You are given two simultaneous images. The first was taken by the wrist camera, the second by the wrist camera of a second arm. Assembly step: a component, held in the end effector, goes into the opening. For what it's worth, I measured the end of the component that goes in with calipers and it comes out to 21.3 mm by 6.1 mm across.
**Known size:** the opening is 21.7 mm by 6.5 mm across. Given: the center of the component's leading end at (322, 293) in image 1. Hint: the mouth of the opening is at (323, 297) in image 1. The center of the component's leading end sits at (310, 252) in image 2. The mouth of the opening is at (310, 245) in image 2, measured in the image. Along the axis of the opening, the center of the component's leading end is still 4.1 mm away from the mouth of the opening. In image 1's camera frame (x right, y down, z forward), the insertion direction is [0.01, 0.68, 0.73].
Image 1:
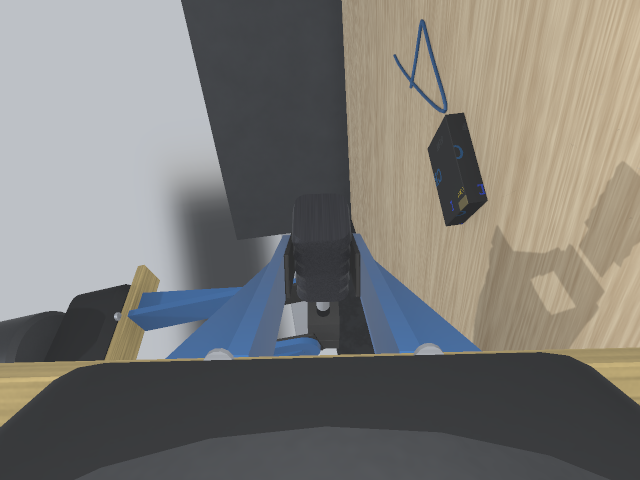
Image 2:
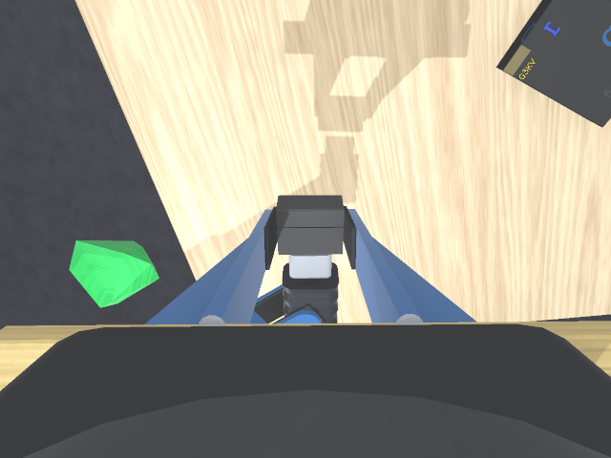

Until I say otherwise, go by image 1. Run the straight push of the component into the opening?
Yes. It's lined up and straight, so slide it straight in.
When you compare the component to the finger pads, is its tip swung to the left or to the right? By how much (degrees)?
0.0°
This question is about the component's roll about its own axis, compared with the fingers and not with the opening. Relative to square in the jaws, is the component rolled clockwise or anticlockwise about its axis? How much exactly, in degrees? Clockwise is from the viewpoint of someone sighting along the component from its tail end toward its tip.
0.0°
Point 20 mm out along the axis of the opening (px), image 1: (322, 273)
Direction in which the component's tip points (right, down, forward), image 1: [0.01, 0.68, 0.73]
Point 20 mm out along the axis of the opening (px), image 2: (310, 278)
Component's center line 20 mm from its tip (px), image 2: (310, 284)
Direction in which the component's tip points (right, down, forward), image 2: [-0.01, -0.86, -0.51]
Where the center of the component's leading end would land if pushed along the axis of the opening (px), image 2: (310, 245)
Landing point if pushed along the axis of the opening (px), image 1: (322, 298)
